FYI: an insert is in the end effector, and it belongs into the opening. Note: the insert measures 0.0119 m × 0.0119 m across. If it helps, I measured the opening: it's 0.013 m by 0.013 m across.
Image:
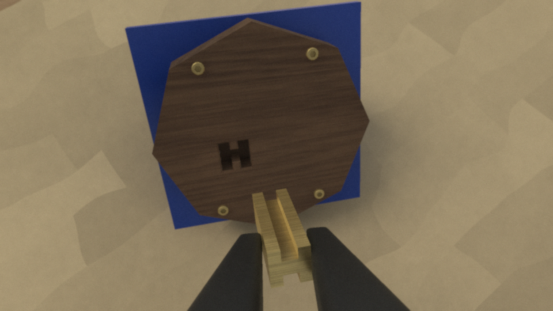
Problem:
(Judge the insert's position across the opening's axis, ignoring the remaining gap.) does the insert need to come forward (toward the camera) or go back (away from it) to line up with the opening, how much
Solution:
forward, 4.0 mm
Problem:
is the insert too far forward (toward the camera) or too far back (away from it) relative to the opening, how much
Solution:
too far back, 4.0 mm
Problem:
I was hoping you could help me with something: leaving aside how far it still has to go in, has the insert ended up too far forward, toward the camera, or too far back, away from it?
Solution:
back
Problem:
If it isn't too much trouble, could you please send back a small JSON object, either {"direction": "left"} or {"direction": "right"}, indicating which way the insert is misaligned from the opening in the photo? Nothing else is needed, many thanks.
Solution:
{"direction": "right"}
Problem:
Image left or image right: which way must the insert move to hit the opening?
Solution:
Image left
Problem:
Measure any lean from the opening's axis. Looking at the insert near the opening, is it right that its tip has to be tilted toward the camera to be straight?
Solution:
Yes
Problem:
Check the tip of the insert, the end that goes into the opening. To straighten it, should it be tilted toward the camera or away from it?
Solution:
Toward the camera
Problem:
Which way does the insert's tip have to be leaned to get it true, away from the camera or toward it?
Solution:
Toward
